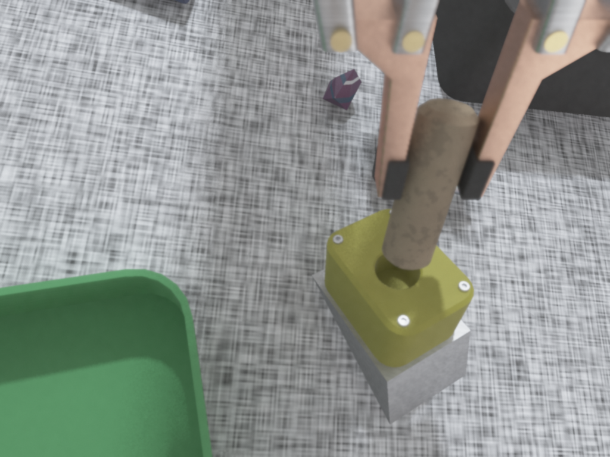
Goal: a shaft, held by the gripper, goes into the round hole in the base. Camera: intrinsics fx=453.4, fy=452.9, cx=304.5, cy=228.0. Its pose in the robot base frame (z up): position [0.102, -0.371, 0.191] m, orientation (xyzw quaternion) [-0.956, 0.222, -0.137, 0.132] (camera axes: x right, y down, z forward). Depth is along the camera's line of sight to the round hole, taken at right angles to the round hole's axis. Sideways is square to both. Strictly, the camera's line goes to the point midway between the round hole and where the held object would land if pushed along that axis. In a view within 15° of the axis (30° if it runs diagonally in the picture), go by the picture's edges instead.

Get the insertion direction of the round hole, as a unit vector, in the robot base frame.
[0.00, -0.40, -0.91]
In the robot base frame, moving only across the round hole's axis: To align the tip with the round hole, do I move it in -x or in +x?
+x
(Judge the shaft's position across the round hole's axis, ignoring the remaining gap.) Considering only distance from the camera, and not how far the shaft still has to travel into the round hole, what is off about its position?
It is too close to the camera
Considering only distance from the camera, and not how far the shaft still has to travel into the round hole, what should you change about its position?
Move it farther from the camera
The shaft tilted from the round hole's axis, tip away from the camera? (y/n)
No
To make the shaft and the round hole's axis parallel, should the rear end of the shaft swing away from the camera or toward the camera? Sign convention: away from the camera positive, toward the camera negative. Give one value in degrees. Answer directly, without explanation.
-16
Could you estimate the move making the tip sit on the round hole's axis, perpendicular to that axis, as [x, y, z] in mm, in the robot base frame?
[3.2, 4.1, -1.8]
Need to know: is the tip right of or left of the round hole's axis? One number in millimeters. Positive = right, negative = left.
+1.4
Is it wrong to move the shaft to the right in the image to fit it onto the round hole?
Yes
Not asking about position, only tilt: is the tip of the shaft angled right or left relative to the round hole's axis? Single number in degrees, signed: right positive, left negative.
0
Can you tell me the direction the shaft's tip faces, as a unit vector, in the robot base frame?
[-0.22, -0.54, -0.81]
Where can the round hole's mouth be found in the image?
(397, 268)
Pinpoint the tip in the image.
(405, 257)
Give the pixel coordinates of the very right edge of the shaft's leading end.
(423, 262)
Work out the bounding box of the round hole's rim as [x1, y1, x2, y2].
[374, 250, 420, 288]
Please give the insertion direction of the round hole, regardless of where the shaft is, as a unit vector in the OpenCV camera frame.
[0.00, 0.64, 0.77]
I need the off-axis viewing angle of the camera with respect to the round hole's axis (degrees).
36
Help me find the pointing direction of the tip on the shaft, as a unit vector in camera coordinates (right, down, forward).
[-0.10, 0.81, 0.58]
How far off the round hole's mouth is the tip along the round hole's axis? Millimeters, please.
14.6 mm
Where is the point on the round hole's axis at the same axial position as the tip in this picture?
(404, 244)
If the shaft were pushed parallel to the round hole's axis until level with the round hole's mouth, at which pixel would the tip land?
(398, 281)
